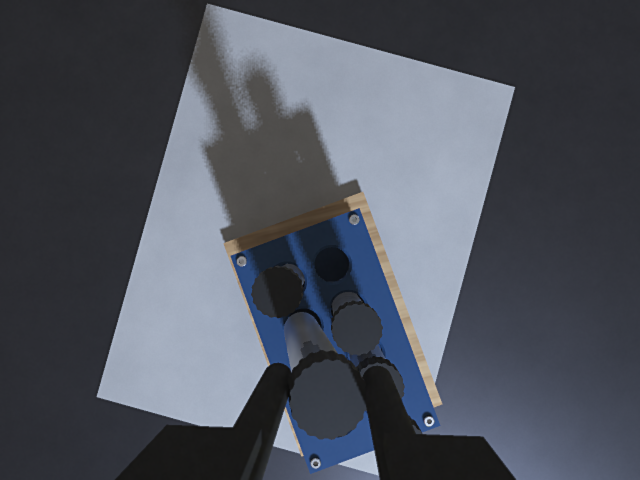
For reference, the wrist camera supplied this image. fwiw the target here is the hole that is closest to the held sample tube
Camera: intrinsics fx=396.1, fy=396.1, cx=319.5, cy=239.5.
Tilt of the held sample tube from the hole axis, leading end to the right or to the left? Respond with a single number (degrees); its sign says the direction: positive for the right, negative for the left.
-8

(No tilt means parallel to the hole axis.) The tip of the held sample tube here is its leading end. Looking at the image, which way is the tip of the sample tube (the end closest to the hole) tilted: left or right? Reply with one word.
left

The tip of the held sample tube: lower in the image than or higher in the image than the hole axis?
higher

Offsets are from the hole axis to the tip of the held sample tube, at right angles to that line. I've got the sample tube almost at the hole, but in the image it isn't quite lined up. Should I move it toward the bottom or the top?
bottom
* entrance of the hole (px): (303, 326)
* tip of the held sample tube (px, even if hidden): (301, 329)
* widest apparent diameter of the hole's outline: 35 px
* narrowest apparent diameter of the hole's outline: 35 px
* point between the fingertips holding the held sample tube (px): (327, 380)
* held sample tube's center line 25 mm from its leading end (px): (305, 340)
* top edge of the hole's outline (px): (303, 308)
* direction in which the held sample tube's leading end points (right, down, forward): [-0.13, 0.02, 0.99]

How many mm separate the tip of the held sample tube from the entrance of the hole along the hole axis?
Unclear when looking along the axis: roughly 18 to 43 mm. A look from the side would settle it.
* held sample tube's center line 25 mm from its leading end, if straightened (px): (298, 340)
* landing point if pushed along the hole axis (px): (302, 321)
